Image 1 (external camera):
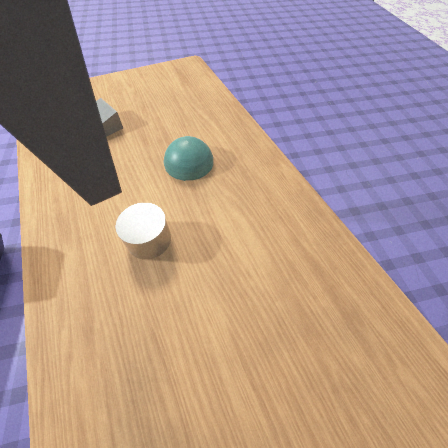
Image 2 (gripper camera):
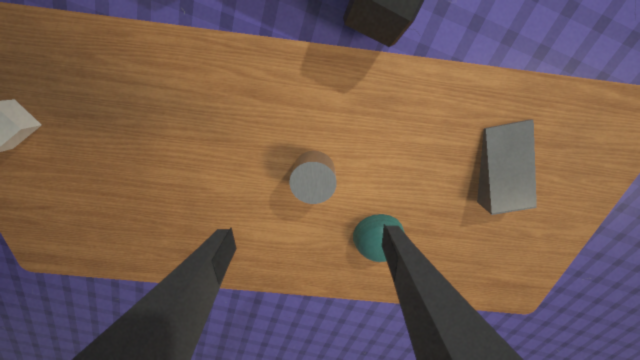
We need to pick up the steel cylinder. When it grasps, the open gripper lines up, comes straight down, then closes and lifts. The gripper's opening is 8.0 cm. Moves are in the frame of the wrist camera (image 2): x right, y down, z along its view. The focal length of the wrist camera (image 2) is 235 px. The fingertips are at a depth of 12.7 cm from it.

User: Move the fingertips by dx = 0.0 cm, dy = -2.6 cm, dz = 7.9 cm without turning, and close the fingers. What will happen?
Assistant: The fingers miss it, and close on air.

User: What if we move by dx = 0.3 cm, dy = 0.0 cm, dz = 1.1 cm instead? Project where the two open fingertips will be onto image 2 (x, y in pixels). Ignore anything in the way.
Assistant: [246, 233] and [382, 230]

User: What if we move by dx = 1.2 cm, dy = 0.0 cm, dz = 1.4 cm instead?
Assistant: [262, 232] and [396, 229]

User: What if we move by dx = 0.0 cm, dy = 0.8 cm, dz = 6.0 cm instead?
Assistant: [261, 230] and [362, 227]

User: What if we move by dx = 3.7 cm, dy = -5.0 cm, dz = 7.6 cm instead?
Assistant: [309, 158] and [402, 156]

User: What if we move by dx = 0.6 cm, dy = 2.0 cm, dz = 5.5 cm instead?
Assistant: [268, 247] and [371, 244]

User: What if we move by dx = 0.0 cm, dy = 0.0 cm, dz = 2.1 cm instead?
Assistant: [246, 229] and [373, 227]

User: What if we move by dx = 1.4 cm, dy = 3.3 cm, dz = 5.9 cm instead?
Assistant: [279, 261] and [380, 259]

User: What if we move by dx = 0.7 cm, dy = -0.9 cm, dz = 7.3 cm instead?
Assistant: [273, 206] and [367, 204]
